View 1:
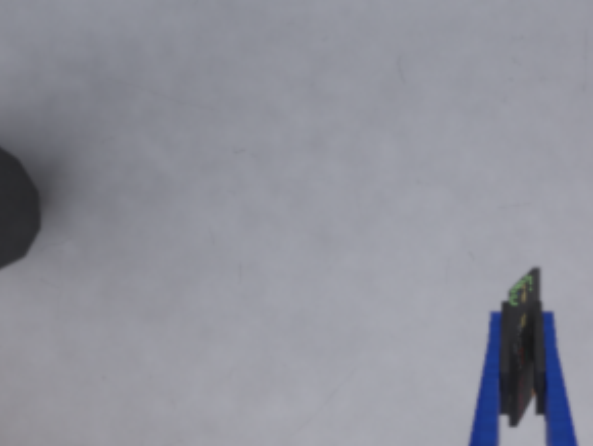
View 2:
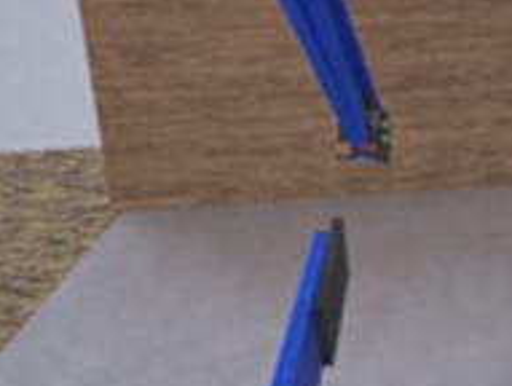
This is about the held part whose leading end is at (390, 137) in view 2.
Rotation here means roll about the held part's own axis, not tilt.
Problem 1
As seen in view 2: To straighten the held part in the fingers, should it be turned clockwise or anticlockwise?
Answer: anticlockwise
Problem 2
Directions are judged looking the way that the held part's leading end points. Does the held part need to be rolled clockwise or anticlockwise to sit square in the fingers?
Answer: clockwise
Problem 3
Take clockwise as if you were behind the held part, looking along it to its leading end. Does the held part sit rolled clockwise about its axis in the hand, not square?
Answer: no
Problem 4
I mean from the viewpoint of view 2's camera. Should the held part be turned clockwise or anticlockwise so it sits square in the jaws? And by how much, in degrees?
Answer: 14.4° anticlockwise
